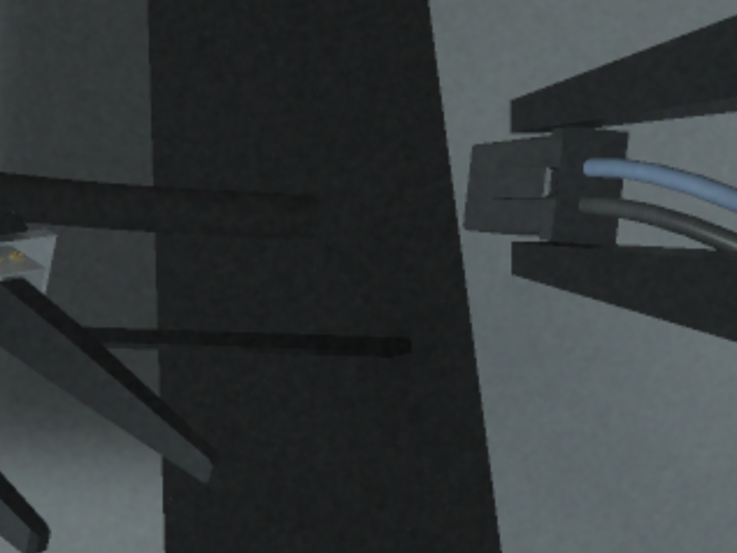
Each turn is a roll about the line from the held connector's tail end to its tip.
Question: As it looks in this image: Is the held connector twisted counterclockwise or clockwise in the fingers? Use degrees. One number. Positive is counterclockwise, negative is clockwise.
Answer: -7
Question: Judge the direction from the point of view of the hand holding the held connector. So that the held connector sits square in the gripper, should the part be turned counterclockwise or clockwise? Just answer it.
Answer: Counterclockwise
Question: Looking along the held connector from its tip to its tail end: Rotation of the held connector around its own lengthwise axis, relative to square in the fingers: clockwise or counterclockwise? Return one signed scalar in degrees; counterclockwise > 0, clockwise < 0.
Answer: 7
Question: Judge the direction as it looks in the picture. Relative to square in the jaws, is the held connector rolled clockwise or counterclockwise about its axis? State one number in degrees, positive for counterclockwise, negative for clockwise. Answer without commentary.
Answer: -7
